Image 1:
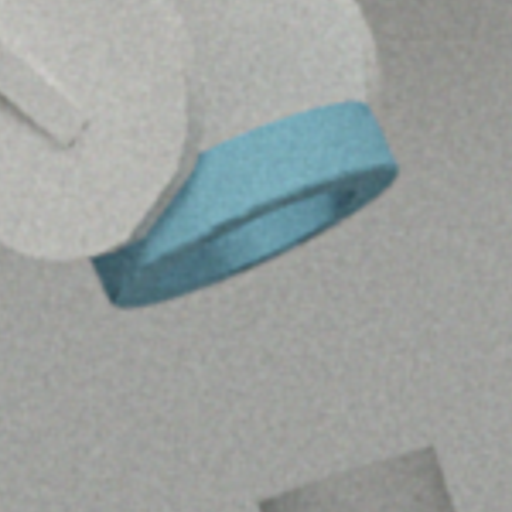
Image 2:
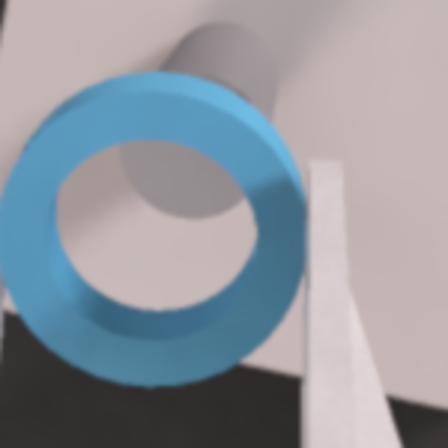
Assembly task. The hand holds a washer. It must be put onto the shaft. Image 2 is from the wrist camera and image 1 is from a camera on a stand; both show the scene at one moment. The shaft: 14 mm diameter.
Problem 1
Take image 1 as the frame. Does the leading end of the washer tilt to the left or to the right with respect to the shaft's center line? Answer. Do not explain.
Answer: right
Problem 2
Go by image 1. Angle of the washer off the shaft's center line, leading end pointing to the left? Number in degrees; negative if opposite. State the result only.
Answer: -7.5
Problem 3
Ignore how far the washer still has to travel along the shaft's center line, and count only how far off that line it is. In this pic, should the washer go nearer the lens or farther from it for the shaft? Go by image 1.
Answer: Nearer
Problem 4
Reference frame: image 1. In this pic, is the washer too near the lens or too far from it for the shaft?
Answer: Too far
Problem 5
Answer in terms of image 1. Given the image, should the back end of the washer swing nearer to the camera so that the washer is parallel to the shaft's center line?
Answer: yes
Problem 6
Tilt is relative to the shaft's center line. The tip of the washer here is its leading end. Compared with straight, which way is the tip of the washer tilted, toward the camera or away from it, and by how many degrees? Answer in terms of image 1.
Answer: Toward the camera, 3.4°
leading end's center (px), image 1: x=256, y=239
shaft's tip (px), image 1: x=345, y=474
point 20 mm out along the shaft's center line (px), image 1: x=266, y=223
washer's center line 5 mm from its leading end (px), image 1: x=229, y=181
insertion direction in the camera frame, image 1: [0.31, 0.94, -0.14]
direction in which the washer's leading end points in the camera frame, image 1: [0.43, 0.88, -0.19]
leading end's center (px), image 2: x=157, y=214
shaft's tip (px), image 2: x=192, y=146
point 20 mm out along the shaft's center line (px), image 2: x=172, y=193
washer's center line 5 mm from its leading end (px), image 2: x=151, y=238
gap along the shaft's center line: 19.3 mm
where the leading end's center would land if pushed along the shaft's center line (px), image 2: x=178, y=166
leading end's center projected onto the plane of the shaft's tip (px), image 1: x=332, y=479
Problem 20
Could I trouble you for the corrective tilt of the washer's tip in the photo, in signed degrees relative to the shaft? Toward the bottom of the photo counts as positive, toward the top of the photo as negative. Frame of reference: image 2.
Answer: +8.2°
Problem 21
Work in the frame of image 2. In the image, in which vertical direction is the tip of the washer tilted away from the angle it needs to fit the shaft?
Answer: Up
